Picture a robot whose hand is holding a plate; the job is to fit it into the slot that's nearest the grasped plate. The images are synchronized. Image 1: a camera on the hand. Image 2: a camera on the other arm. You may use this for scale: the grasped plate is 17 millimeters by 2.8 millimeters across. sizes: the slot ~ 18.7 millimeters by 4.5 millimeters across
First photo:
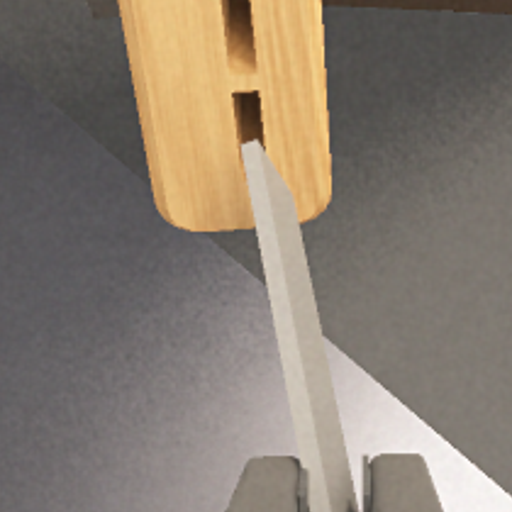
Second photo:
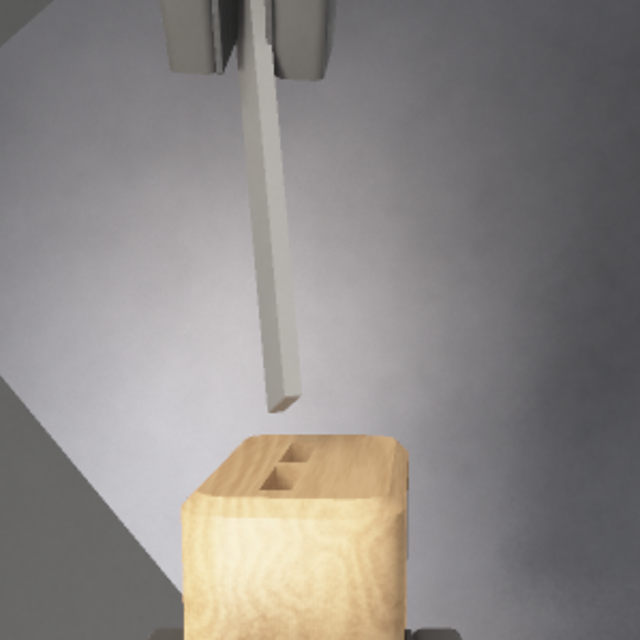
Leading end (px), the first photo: (267, 170)
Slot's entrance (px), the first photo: (250, 137)
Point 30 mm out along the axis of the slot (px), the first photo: (255, 261)
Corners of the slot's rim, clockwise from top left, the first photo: (231, 92), (259, 90), (268, 180), (242, 181)
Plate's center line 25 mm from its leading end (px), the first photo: (293, 300)
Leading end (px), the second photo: (284, 405)
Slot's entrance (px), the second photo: (299, 452)
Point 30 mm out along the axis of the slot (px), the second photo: (298, 263)
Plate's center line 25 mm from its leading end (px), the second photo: (271, 253)
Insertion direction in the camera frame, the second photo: [0.00, 0.98, 0.21]
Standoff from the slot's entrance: 7.6 mm
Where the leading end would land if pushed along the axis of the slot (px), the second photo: (284, 451)
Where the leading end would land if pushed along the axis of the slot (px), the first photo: (265, 141)

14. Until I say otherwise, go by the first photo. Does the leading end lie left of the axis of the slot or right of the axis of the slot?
Right

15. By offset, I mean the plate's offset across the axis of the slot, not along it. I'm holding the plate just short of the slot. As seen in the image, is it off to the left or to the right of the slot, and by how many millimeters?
To the right, 2.5 mm

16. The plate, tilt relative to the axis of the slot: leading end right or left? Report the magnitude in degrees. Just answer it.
6.9° left

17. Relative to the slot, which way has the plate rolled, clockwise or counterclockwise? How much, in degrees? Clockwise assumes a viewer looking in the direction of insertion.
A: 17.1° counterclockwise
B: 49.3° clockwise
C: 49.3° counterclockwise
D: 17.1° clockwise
A

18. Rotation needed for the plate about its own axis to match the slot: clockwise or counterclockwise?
Clockwise

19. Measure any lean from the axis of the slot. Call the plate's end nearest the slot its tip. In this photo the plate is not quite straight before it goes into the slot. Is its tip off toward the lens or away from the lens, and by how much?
Toward the lens, 14.3°

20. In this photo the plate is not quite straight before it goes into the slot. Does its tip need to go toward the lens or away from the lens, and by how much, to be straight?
Away from the lens, 14.3°

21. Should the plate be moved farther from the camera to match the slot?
No

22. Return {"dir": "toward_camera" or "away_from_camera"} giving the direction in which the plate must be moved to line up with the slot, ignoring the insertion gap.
{"dir": "toward_camera"}

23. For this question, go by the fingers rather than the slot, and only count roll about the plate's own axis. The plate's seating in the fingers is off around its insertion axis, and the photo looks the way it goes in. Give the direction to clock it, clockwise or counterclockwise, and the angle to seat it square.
clockwise, 16.2°

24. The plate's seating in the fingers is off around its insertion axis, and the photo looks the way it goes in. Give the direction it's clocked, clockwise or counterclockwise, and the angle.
counterclockwise, 16.2°

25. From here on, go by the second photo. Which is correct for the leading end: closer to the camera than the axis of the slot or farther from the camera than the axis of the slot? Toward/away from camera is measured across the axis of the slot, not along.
Farther
